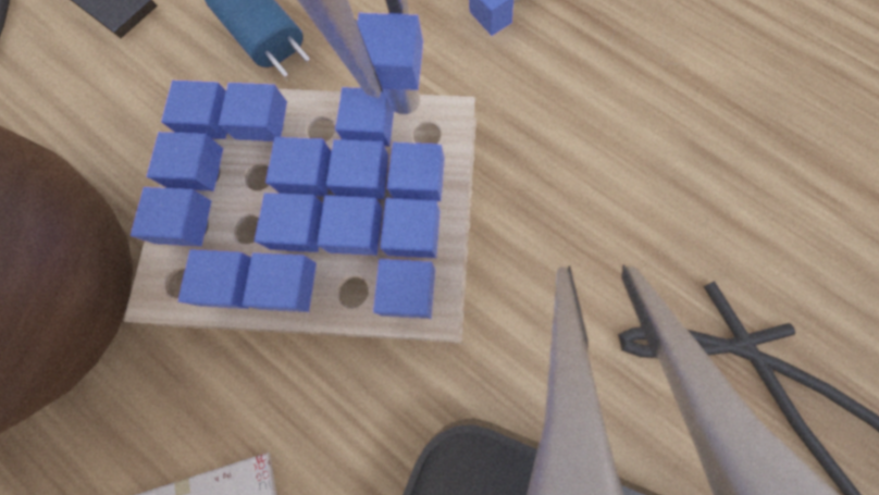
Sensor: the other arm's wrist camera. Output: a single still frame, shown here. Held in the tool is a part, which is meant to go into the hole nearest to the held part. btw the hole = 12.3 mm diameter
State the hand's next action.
Move the part 4.7 mm right and 3.2 mm toward the camera. Then push it straight in.
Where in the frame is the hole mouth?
(426, 134)
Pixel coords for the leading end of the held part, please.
(405, 102)
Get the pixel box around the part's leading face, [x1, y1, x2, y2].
[392, 90, 418, 113]
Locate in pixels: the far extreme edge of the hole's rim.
(422, 122)
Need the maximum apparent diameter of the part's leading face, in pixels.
26
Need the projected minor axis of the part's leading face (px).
23
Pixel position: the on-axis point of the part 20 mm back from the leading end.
(395, 72)
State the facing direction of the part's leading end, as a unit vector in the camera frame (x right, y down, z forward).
[0.01, 0.28, 0.96]
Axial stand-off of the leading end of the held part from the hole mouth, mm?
23.8 mm
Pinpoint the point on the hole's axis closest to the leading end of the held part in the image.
(419, 106)
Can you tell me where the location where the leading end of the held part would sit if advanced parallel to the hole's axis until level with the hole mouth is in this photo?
(414, 130)
